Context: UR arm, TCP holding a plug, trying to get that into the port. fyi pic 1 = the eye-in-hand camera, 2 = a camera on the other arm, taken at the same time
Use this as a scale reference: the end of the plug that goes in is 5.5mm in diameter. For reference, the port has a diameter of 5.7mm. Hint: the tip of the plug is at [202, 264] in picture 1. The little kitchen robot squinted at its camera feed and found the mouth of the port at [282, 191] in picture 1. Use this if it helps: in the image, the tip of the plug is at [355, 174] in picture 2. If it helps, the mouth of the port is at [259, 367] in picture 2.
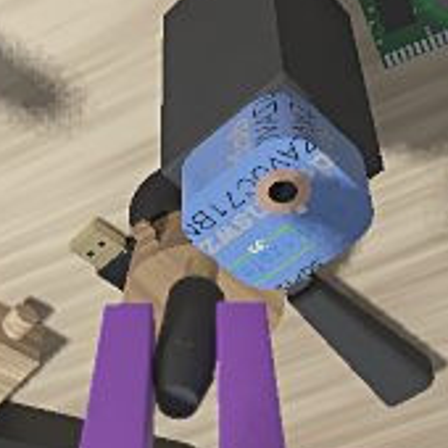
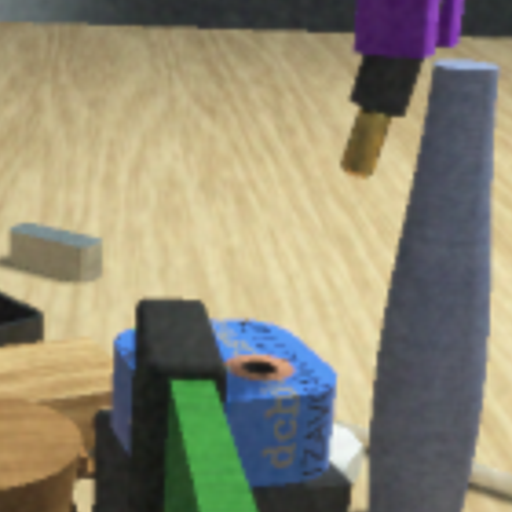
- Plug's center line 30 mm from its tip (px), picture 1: [183, 371]
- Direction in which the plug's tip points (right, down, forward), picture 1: [0.07, -0.59, 0.81]
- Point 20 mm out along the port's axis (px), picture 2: [268, 247]
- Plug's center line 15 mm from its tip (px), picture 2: [384, 84]
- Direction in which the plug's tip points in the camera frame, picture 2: [-0.25, 0.92, 0.29]
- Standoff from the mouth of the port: 29.6 mm
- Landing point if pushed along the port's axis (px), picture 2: [339, 346]
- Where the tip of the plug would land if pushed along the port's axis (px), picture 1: [200, 159]
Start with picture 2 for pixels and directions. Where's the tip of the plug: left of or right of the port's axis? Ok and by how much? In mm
Right, 12.5 mm
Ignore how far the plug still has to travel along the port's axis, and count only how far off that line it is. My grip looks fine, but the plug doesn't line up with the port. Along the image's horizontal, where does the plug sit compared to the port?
To the right of it.
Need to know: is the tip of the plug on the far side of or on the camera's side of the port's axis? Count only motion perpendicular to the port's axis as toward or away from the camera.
Far side
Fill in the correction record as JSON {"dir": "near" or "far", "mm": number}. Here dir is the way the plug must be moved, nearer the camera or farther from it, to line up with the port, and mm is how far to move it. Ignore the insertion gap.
{"dir": "near", "mm": 12.6}
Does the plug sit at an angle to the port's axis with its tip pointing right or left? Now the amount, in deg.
Left, 12 degrees
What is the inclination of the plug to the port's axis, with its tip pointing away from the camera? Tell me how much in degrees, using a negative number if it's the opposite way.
-3
